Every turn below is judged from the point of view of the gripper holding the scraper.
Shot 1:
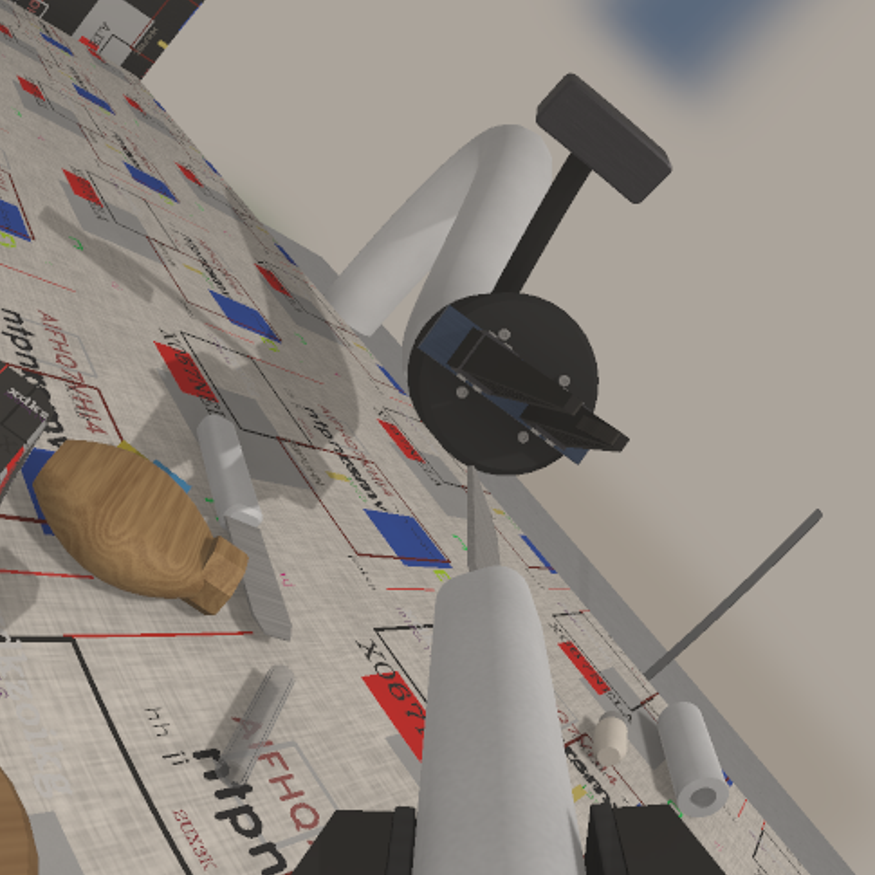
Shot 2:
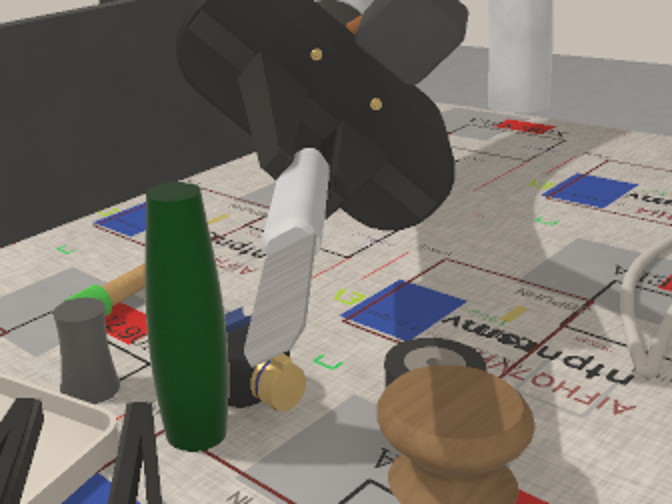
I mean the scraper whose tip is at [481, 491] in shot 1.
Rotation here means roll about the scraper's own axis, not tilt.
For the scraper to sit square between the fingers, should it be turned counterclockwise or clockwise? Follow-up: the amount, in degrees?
clockwise, 18°

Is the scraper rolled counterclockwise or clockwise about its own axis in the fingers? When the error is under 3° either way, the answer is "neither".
counterclockwise
